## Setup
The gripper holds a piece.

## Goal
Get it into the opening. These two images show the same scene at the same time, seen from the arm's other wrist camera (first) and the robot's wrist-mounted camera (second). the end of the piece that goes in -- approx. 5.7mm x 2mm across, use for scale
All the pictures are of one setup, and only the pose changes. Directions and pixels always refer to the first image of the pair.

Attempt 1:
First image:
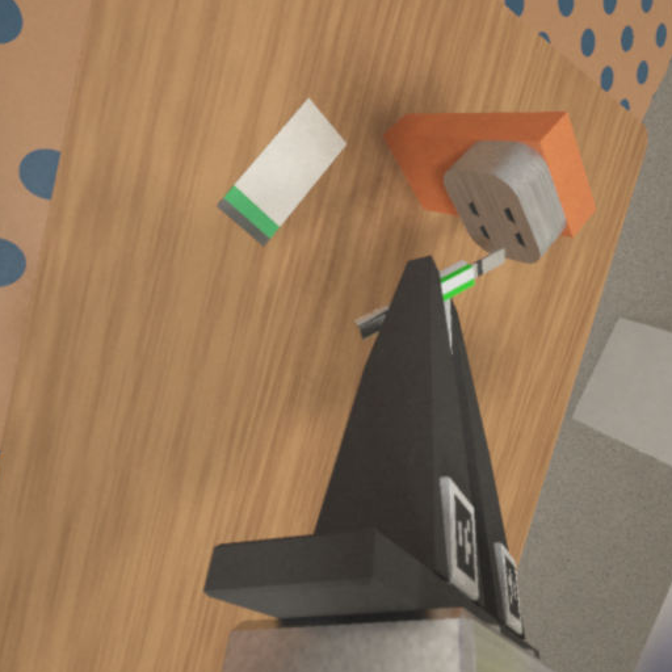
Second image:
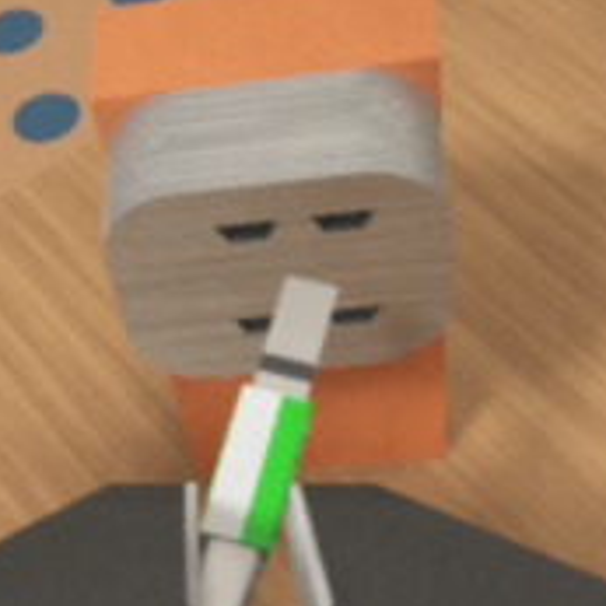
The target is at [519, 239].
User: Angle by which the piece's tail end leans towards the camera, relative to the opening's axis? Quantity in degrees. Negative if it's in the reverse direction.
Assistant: 7.0
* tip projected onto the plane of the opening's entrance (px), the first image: [521, 232]

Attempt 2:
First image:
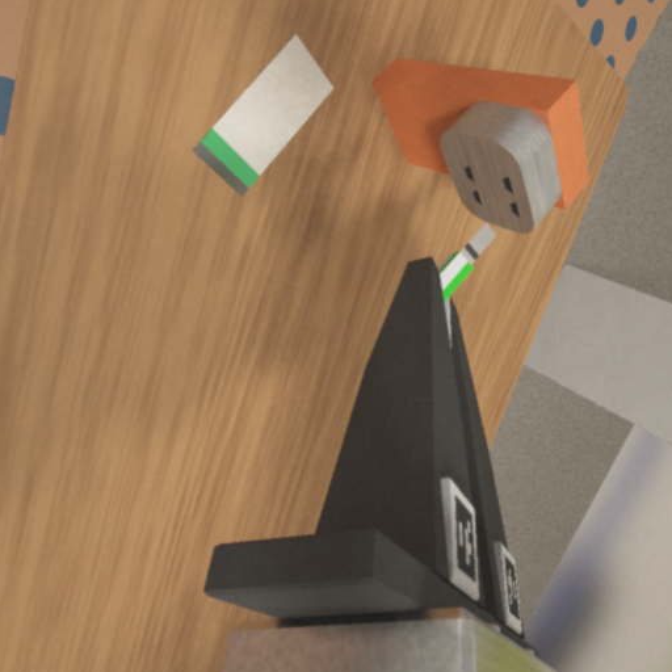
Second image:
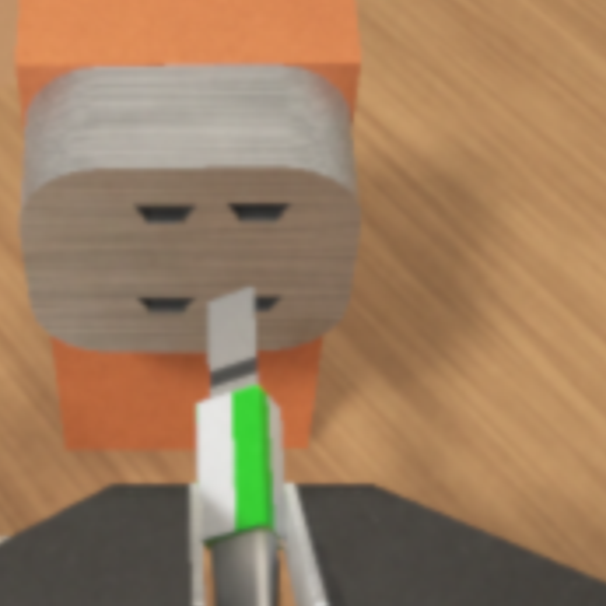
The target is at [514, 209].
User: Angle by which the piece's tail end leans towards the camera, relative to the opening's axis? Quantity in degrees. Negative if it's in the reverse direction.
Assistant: 0.2
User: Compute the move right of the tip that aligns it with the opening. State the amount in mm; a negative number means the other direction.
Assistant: 1.8
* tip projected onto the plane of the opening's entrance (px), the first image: [513, 202]

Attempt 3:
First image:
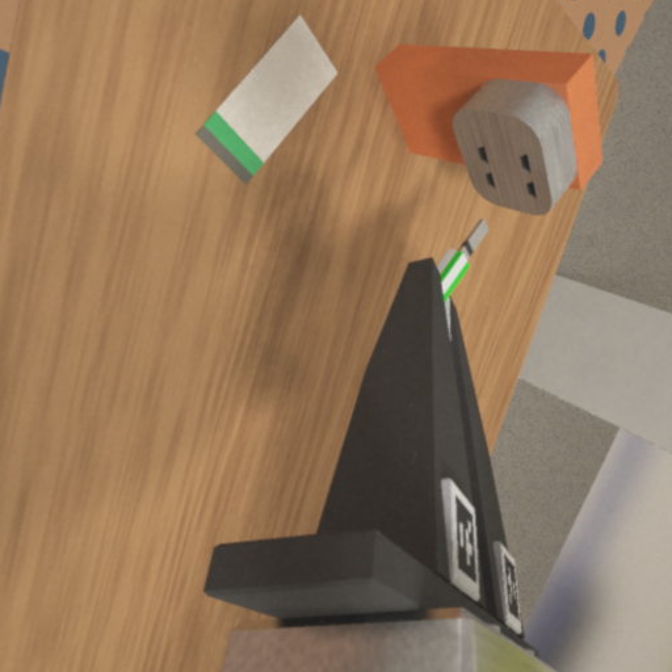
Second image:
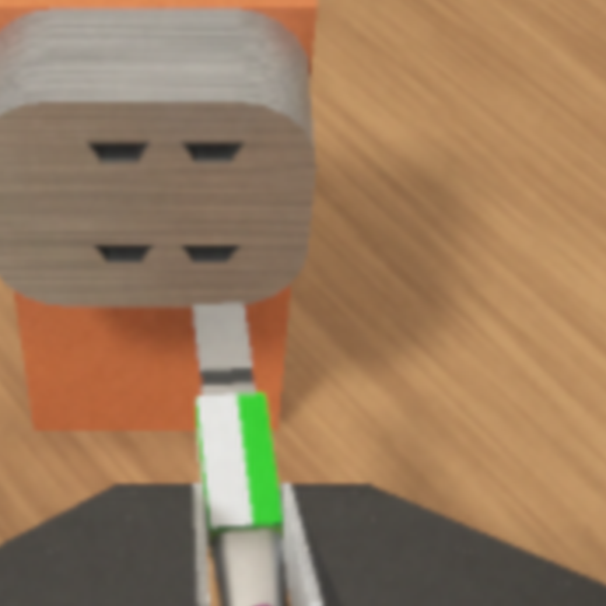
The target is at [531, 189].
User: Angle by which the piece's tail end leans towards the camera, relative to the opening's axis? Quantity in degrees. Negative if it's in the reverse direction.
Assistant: -2.5
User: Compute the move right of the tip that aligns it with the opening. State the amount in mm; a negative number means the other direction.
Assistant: 4.9
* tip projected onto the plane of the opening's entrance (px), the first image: [514, 186]
